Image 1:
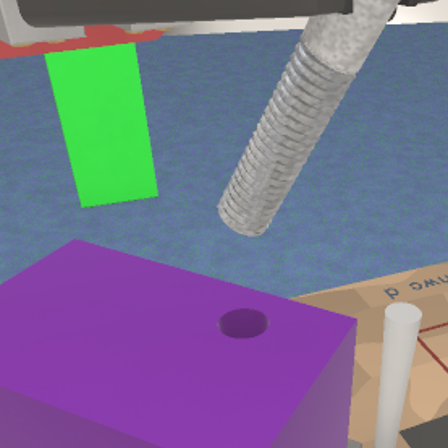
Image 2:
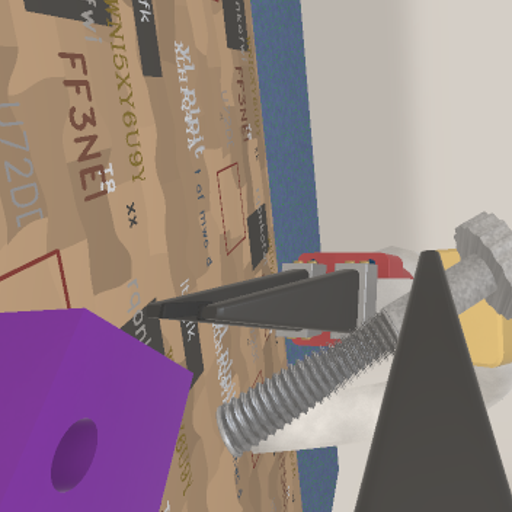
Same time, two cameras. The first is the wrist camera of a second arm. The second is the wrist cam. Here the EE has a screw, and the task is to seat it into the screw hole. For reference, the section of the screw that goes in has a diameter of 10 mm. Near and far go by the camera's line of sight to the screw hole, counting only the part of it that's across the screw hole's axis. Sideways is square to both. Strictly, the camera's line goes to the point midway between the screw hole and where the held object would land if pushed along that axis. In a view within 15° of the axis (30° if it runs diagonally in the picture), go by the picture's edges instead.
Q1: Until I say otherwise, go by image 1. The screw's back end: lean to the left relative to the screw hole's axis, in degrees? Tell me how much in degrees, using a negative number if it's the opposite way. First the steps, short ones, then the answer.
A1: Tip at (242, 217)
30 mm back along its center line: (316, 78)
If it were straight, that would be at (231, 39)
The difference has a component of 81.3 px to the right
At about 6.52 px/mm, that's 81.3 / 6.52 = 12.5 mm
Its back end leans asin(12.5 / 30) = 25° that way, so its tip points to the left
Final answer: -25
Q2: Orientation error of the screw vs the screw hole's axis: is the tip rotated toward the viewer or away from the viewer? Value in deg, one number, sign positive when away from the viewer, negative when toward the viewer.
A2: 15
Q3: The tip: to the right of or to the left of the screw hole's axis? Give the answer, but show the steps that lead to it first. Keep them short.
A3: Tip at (242, 217), screw hole at (243, 323)
Gap along the axis ≈ 25.6 mm
Pushed straight in, it lands at (248, 327)
Its miss has a component of 5.1 px to the right
Scale that way ≈ 4.71 px/mm
Offset = 5.1 / 4.71 = 1.1 mm
Final answer: right
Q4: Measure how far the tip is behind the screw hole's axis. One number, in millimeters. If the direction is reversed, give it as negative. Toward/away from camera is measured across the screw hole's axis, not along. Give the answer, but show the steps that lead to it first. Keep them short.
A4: Image 1: tip at (242, 217), screw hole at (243, 323)
Image 2: tip at (227, 431), screw hole at (75, 453)
Let g be the gap along the axis, d the offset away from image 1's camera, and s the offset to the right in image 1
s ≈ 1.1 mm
In image 1 it looks 19.5 mm out along the axis: 0.81 g + 0.59 d = 19.5
In image 2 it looks 22.2 mm out along the axis: 0.84 g - 0.49 d - 0.22 s = 22.2
Solving: g = 25.5 mm, d = -2.0 mm
Final answer: -2.0
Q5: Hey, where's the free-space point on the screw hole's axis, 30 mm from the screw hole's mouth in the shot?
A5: (234, 191)
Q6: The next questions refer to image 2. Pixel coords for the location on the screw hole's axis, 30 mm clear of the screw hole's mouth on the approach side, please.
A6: (248, 441)
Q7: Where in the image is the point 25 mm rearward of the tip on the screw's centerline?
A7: (350, 355)
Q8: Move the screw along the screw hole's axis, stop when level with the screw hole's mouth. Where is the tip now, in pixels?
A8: (83, 442)
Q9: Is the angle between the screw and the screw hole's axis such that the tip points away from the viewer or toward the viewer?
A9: toward
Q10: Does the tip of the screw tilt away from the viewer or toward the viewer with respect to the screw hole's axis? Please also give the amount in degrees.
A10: 3° toward
